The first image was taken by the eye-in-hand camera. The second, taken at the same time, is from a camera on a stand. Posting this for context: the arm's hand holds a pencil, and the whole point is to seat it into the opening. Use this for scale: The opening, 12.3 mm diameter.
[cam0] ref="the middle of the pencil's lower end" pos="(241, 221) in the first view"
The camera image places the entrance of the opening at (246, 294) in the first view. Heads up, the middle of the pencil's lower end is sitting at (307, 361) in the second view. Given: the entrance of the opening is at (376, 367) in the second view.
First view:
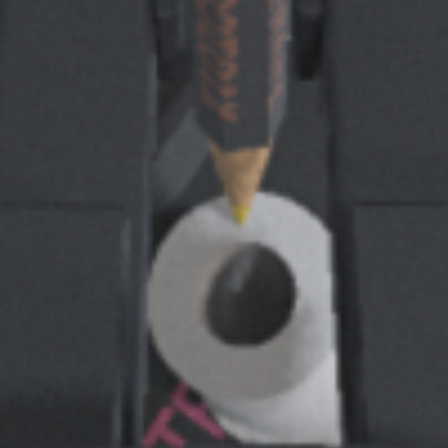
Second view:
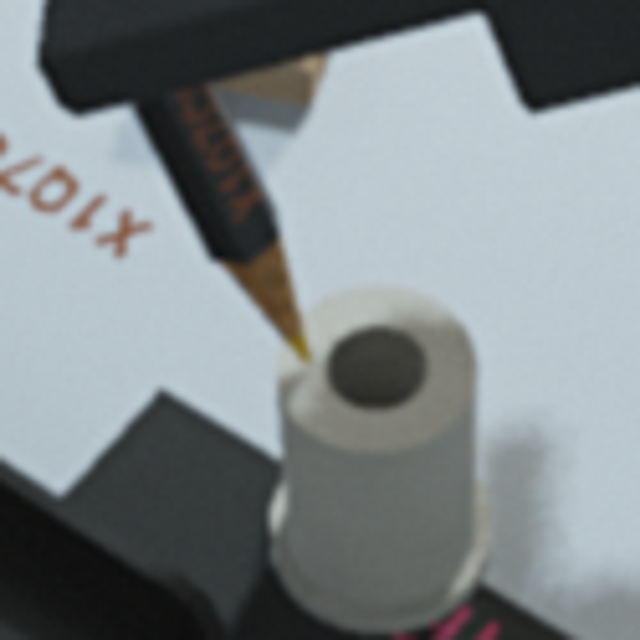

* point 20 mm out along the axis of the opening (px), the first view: (211, 256)
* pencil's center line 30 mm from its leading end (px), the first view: (239, 67)
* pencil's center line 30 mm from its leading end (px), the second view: (216, 180)
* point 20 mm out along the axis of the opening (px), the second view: (373, 267)
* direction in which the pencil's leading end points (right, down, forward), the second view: [0.29, 0.68, 0.67]
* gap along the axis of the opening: 2 mm
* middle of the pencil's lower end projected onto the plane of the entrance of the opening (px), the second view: (307, 369)
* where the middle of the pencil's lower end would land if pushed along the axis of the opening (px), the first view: (243, 224)
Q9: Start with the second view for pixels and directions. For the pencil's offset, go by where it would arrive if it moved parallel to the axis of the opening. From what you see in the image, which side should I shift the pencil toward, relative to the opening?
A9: The right
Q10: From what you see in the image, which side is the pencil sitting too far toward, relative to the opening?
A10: The left
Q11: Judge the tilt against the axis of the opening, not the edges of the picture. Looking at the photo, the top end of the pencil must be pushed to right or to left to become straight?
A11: right
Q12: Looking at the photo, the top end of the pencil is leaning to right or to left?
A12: left
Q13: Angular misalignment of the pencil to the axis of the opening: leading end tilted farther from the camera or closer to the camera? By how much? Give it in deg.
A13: closer, 12 deg
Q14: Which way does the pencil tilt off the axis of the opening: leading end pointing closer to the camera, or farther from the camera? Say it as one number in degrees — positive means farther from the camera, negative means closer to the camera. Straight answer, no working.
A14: -12
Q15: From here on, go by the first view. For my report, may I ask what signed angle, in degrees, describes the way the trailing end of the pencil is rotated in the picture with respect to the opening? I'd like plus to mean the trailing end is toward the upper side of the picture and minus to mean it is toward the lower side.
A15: +19°
